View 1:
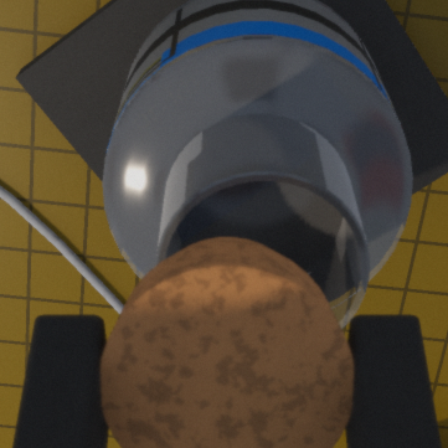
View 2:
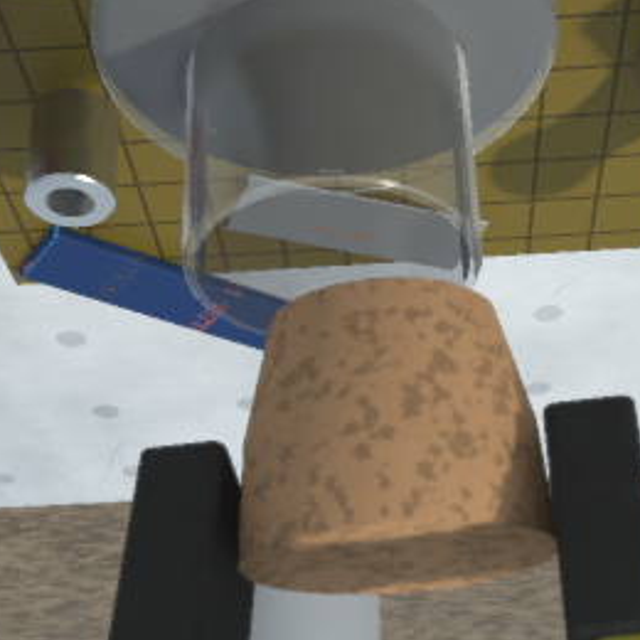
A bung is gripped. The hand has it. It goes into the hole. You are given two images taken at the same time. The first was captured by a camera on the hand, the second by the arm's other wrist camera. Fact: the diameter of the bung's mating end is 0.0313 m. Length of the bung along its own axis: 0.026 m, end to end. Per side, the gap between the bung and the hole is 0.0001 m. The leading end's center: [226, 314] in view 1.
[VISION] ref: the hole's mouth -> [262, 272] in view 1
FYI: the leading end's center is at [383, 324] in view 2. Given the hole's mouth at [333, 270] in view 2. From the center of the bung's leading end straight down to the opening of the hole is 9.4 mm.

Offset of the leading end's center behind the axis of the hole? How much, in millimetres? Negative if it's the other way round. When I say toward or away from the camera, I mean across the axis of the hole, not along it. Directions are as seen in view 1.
2

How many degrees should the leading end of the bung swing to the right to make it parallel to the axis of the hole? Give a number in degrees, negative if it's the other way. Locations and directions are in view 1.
0

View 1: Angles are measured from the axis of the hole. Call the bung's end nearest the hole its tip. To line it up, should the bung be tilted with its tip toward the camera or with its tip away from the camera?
Tilt it 8° with its tip toward the camera.

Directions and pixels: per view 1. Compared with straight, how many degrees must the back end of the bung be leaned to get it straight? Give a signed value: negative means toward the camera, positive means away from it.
+8°
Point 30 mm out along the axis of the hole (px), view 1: [269, 374]
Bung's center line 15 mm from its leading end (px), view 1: [227, 352]
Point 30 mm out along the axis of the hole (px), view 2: [340, 511]
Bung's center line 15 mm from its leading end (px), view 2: [392, 455]
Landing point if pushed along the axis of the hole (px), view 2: [379, 252]
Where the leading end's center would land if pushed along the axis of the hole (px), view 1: [226, 285]
